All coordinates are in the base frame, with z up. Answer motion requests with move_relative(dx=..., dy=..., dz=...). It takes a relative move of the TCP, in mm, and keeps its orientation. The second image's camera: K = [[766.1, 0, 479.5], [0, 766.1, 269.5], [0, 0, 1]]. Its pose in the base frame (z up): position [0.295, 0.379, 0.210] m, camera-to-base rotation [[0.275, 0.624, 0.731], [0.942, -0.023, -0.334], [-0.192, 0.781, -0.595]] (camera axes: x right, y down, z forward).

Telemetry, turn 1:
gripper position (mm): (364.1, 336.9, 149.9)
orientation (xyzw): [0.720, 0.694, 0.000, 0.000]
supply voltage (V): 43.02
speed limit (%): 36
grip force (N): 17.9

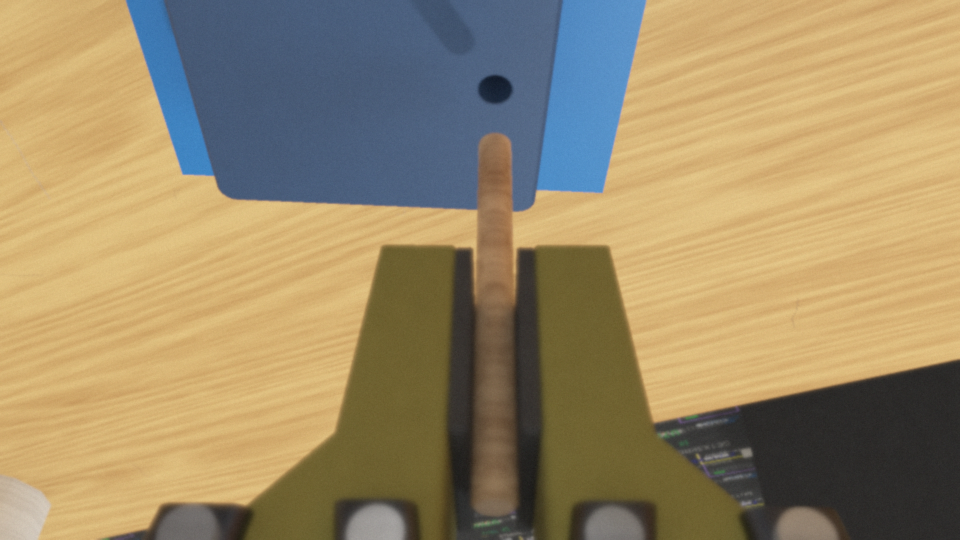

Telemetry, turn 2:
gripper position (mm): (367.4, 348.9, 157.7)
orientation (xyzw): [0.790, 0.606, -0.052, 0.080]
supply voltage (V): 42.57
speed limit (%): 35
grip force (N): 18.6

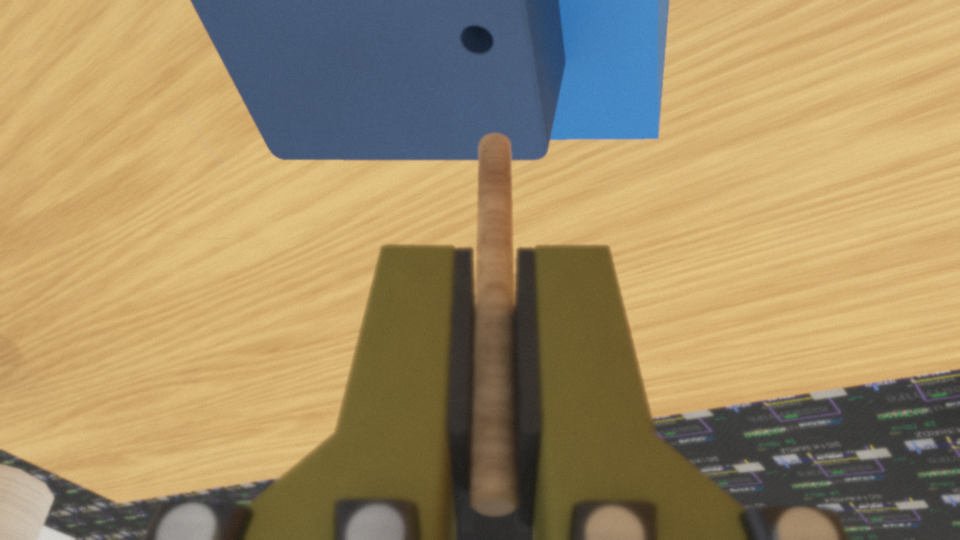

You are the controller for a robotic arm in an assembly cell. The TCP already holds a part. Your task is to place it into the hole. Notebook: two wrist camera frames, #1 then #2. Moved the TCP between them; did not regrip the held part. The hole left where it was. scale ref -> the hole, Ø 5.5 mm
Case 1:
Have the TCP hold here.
move_relative(dx=0.0, dy=0.0, dz=0.0)
